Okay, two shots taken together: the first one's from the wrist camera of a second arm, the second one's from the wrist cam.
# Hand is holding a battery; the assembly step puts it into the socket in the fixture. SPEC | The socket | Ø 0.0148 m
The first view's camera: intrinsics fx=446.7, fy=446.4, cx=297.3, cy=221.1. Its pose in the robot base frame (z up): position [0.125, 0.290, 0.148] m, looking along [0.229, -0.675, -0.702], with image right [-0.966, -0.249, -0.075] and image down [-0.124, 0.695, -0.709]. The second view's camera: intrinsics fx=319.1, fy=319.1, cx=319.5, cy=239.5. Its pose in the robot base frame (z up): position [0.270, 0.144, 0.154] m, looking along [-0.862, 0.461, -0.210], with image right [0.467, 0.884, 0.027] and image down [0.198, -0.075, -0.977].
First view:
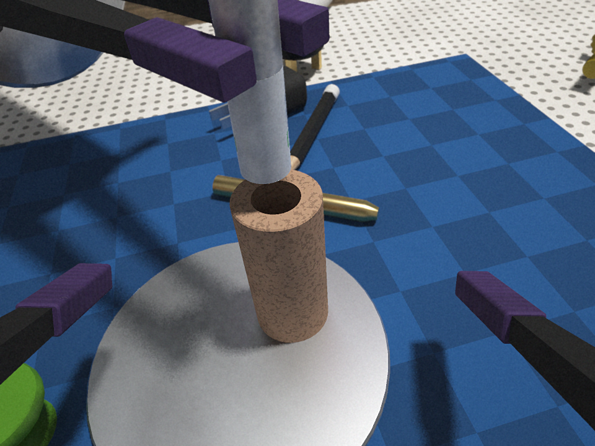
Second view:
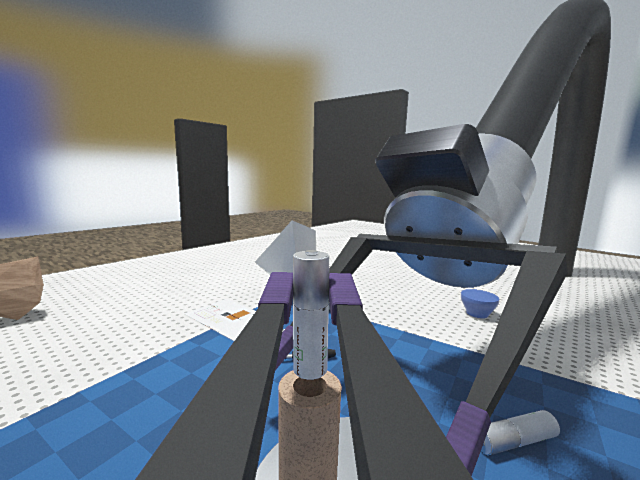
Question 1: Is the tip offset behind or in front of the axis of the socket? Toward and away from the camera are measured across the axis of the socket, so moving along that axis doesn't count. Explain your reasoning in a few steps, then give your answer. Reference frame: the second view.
The second view: tip at x=310, y=369, socket at x=310, y=385
The first view: tip at x=265, y=168, socket at x=275, y=196
Let g be the gap along the axis, d the offset away from the second view's camera, and s the offset to the right in the second view
s ≈ -0.1 mm
In the second view it looks 5.9 mm out along the axis: 0.8 g + 0.6 d = 5.9
In the first view it looks 8.2 mm out along the axis: 0.75 g - 0.5 d - 0.43 s = 8.2
Solving: g = 9.2 mm, d = -2.5 mm
Answer: In front

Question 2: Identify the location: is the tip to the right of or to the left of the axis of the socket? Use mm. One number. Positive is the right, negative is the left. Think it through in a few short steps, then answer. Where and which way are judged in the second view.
Tip at x=310, y=369, socket at x=310, y=385
Gap along the axis ≈ 9.2 mm
Pushed straight in, it lands at x=309, y=389
Its miss has a component of 0.1 px to the left
Scale that way ≈ 2.32 px/mm
Offset = 0.1 / 2.32 = 0.0 mm
Answer: 0.0

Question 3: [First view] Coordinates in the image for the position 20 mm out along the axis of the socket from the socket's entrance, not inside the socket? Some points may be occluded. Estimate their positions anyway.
x=267, y=139

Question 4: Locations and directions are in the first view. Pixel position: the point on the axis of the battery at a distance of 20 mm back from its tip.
x=257, y=104

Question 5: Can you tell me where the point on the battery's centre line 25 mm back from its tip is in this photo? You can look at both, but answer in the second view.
x=310, y=314

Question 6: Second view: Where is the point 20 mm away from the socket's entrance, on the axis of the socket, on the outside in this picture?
x=311, y=343

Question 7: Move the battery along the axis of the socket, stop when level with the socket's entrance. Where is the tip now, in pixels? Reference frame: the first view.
x=269, y=193

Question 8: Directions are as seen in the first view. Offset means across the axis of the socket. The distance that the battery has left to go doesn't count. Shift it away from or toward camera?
Toward

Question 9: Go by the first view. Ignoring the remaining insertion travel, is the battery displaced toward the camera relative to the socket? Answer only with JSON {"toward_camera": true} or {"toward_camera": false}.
{"toward_camera": false}
